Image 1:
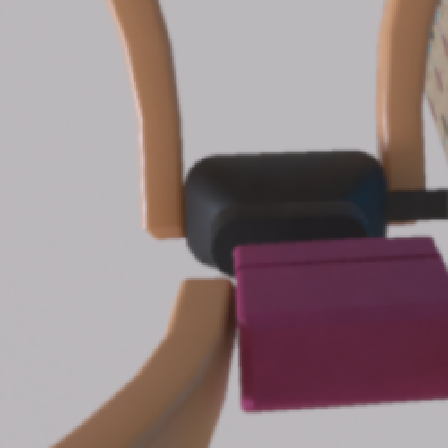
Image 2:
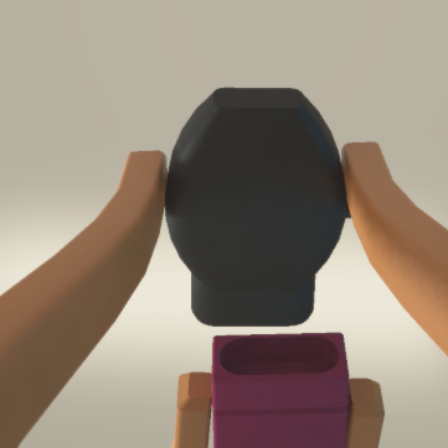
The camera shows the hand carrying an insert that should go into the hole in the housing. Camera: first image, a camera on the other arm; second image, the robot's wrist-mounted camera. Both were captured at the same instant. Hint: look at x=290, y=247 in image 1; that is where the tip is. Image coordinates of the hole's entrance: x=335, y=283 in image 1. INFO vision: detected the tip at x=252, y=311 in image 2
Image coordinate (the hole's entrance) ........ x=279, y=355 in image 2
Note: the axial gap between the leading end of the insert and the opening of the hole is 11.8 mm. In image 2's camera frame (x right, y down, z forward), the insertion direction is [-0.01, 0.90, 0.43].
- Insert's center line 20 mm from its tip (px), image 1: x=287, y=213
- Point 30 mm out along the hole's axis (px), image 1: x=317, y=210
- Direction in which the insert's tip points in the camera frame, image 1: [0.09, 0.10, -0.99]
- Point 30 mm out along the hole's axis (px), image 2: x=280, y=227
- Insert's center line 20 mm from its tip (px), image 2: x=255, y=216
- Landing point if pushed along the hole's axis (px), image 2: x=252, y=359
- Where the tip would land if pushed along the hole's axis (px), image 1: x=295, y=278

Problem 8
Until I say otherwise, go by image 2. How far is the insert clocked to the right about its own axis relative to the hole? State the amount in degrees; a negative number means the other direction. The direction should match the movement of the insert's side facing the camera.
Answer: 0.2

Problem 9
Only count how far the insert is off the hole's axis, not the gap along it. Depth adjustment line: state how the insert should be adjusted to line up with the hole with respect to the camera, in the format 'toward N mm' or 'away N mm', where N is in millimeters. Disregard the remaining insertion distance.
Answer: away 1.1 mm

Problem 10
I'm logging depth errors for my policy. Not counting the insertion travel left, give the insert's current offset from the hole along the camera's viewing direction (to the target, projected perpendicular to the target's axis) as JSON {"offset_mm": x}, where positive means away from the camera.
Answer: {"offset_mm": -1.1}

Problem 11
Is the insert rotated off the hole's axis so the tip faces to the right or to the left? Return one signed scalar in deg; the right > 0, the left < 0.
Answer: -1.4

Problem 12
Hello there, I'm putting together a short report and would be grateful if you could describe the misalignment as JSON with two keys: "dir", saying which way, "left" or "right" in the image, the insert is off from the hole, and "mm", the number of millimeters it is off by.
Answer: {"dir": "left", "mm": 4.9}

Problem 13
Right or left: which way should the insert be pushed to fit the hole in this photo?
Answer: It should be pushed to the right.

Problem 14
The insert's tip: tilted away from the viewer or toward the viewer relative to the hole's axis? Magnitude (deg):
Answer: 5.0 degrees toward

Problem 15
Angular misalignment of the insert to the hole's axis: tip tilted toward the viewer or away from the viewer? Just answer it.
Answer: Toward
